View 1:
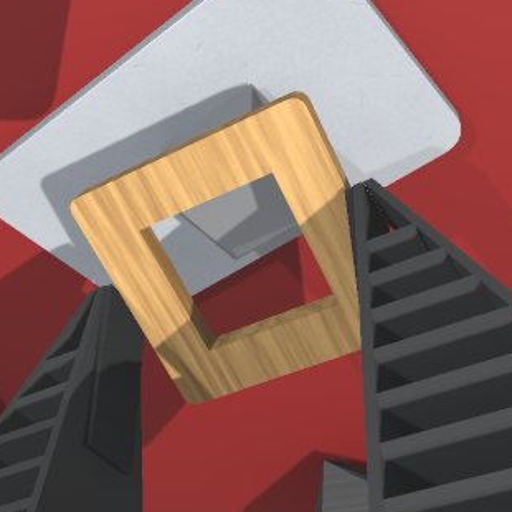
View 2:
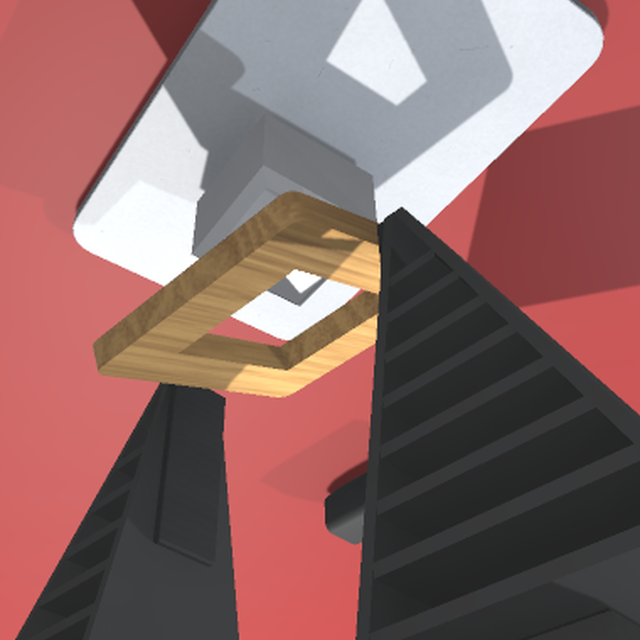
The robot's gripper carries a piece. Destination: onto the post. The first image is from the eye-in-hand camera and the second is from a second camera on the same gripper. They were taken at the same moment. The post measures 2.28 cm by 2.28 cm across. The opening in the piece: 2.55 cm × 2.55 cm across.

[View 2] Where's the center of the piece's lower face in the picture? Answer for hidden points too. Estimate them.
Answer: (282,299)
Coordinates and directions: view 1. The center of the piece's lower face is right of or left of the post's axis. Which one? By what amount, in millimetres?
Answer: 0.0 mm
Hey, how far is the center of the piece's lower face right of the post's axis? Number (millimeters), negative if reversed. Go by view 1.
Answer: 0.0
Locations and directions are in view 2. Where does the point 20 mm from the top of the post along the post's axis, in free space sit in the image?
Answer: (282,337)
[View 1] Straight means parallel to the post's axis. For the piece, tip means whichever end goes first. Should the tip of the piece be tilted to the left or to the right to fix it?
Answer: The tip should be tilted to the left.
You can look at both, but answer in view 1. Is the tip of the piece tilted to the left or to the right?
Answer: The tip is tilted to the right.
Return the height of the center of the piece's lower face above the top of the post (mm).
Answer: 11.9 mm
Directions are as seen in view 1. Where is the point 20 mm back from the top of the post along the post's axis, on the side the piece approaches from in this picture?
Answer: (244,290)
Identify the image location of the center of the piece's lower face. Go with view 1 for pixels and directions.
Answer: (243,255)
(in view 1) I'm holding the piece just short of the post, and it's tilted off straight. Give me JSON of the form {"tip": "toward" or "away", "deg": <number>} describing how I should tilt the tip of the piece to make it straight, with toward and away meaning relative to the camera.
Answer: {"tip": "toward", "deg": 22}
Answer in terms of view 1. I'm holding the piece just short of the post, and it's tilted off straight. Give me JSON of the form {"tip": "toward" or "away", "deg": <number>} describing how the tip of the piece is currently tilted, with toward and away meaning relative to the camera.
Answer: {"tip": "away", "deg": 22}
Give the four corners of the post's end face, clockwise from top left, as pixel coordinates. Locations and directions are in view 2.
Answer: (266,187), (361,238), (297,304), (206,260)
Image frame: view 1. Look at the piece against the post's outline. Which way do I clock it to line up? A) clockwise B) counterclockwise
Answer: B
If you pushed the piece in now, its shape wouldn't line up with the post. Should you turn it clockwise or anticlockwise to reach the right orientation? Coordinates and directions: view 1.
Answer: Turn it anticlockwise.
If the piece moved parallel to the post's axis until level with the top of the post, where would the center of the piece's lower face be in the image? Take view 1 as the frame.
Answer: (243,208)
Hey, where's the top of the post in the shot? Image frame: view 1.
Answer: (243,208)
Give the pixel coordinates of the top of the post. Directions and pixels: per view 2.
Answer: (283,249)
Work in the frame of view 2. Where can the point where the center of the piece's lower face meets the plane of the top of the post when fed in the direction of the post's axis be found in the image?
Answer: (283,249)
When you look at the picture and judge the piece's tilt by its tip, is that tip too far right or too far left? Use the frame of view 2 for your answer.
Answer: The tip is too far left.
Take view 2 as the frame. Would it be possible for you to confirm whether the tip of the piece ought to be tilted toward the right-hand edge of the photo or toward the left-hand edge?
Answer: It ought to be tilted toward the right-hand edge.
